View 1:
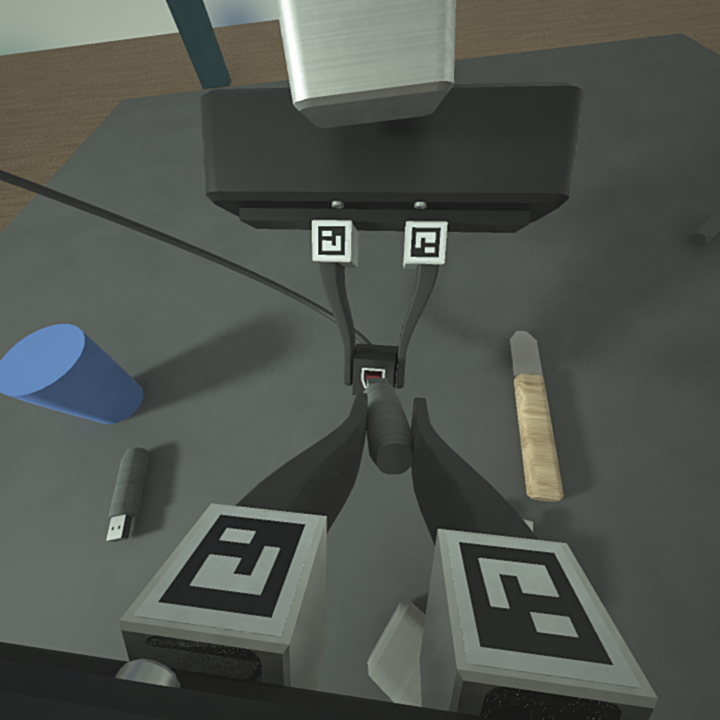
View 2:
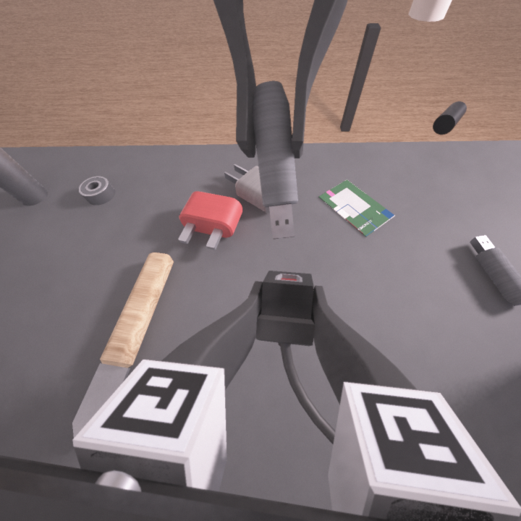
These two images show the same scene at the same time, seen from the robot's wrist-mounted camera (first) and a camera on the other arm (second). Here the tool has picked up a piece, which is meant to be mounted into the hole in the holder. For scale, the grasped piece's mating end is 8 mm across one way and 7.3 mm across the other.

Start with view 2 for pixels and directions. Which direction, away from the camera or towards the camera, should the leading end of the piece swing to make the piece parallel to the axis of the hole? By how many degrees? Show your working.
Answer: If it were straight, the piece would be seen about 84° from end-on
It's seen about 85° from end-on
Its rear end leans 85 - 84 = 1° away from the camera, so its leading end points towards the camera
Answer: Away, 1 degree
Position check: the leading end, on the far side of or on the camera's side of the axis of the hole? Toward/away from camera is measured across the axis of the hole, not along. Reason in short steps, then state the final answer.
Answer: View 2: leading end at (284, 237), hole at (288, 277)
View 1: leading end at (376, 386), hole at (372, 378)
Let g be the gap along the axis, d the offset away from view 2's camera, and s the offset to the right in view 2
s ≈ -3.0 mm
In view 2 it looks 15.1 mm out along the axis: 0.96 g + 0.27 d = 15.1
In view 1 it looks 2.6 mm out along the axis: 0.35 g + 0.91 d + 0.19 s = 2.6
Solving: g = 16.5 mm, d = -2.9 mm
Answer: Camera's side
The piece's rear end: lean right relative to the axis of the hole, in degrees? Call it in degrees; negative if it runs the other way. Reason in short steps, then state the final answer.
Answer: Leading end at (284, 237)
50 mm back along its center line: (269, 91)
If it were straight, that would be at (293, 88)
The difference has a component of 24.1 px left
At about 2.95 px/mm, that's 24.1 / 2.95 = 8.2 mm
Its rear end leans asin(8.2 / 50) = 9° that way, so its leading end points right
Answer: -9
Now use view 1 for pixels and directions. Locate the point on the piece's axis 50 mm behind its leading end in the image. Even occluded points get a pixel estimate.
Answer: (394, 457)
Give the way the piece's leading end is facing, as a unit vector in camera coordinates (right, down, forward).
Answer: [-0.07, -0.31, 0.95]
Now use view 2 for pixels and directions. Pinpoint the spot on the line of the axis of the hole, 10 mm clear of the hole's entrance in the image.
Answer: (290, 253)
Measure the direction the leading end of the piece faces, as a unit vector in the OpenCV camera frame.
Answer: [0.12, 0.98, 0.18]
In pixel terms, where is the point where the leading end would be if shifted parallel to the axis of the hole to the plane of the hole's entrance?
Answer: (281, 278)
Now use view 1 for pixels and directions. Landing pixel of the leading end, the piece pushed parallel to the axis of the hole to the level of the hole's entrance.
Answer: (379, 372)
